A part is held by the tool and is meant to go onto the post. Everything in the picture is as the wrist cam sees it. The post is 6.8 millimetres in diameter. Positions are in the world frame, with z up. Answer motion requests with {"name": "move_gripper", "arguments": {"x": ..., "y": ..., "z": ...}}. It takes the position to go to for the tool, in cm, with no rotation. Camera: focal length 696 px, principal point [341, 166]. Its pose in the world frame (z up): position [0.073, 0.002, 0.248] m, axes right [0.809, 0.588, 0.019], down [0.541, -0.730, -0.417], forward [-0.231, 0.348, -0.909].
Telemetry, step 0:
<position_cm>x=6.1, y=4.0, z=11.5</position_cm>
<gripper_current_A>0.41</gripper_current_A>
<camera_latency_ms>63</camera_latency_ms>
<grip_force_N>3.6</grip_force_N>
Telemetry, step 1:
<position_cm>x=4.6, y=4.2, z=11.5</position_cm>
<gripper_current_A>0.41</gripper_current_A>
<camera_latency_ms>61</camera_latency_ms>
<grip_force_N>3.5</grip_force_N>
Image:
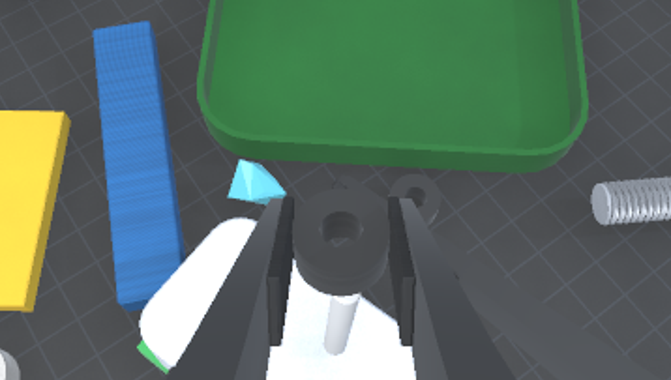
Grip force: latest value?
3.5 N

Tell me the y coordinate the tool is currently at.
4.2 cm
